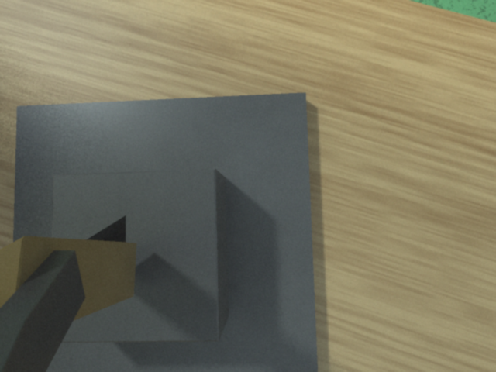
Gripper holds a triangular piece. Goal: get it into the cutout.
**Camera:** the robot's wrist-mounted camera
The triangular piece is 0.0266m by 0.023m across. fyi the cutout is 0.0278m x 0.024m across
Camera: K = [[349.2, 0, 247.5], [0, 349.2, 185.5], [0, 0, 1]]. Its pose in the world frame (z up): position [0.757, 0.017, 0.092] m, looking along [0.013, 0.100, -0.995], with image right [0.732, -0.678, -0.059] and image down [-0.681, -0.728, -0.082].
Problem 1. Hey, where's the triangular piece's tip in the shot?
(120, 269)
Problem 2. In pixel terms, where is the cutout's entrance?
(111, 241)
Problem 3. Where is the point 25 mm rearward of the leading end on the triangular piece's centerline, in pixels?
(100, 272)
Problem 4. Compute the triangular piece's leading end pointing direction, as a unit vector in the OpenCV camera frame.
[0.00, 0.18, 0.98]
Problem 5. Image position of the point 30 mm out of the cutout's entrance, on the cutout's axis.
(82, 245)
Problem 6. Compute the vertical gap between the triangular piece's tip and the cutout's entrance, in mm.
10.1
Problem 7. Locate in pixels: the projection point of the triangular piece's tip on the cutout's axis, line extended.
(102, 242)
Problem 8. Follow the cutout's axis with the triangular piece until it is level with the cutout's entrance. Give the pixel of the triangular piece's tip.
(128, 266)
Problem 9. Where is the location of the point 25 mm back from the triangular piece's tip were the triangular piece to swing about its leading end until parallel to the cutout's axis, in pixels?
(96, 278)
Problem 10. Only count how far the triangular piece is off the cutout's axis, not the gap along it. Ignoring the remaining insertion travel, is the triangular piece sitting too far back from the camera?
No.
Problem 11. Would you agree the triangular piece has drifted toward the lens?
Yes
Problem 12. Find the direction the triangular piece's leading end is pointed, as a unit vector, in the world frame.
[-0.11, -0.03, -0.99]
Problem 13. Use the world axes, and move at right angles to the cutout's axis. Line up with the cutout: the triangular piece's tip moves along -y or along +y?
+y
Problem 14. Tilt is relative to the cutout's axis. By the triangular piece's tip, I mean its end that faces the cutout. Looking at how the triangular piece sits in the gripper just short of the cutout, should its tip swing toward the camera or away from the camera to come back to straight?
Its tip should swing 5° toward the camera.
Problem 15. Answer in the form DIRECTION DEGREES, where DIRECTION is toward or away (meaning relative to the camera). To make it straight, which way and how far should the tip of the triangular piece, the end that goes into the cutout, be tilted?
toward 5
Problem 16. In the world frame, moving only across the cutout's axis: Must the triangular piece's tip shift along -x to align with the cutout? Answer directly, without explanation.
no
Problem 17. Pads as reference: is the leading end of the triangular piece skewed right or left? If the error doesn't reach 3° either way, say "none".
none
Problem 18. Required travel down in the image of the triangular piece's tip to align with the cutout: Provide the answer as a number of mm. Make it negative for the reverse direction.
-15.6
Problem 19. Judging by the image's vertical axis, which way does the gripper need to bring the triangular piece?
Up
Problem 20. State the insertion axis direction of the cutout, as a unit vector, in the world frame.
[0.00, 0.00, -1.00]
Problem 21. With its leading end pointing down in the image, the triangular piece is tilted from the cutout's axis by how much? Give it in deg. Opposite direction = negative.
5
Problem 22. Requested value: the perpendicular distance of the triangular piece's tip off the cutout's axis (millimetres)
16.8
